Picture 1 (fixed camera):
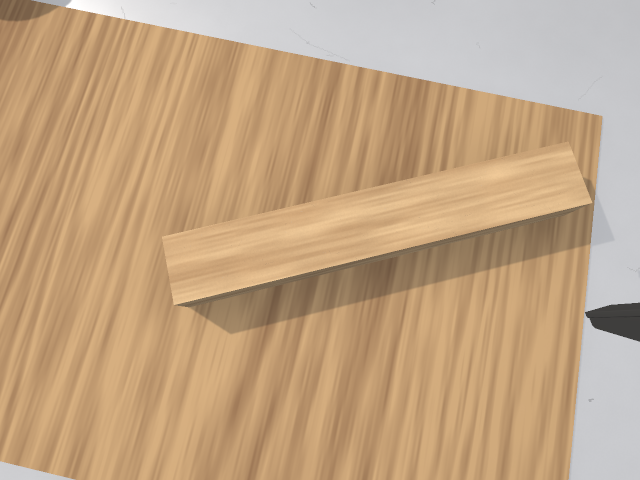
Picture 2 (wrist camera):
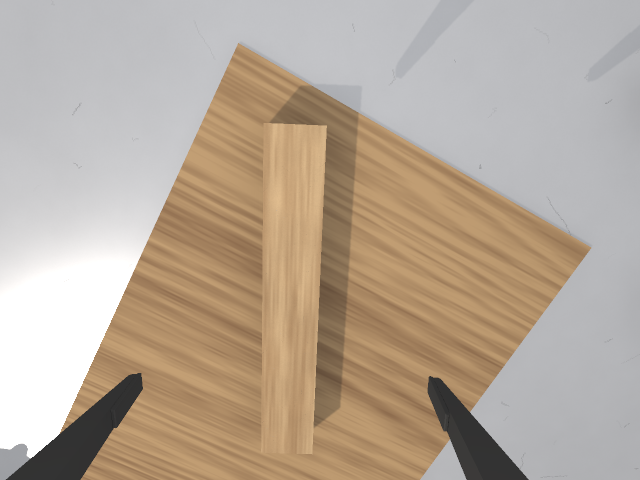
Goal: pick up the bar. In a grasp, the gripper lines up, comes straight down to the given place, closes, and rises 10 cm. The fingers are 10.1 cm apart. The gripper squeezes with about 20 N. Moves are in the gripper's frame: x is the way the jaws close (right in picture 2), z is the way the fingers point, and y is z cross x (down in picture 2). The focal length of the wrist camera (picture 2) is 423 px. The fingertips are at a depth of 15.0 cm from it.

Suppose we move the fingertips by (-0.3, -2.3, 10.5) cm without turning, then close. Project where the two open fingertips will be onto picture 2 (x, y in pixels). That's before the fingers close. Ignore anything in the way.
(206, 239) and (380, 242)

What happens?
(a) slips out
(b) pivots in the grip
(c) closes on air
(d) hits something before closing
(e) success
c

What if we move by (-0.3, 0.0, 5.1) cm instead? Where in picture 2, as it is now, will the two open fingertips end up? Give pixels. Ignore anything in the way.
(178, 317) and (393, 320)

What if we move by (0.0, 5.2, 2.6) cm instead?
(176, 449) and (403, 451)

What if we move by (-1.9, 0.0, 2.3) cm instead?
(118, 346) and (367, 349)
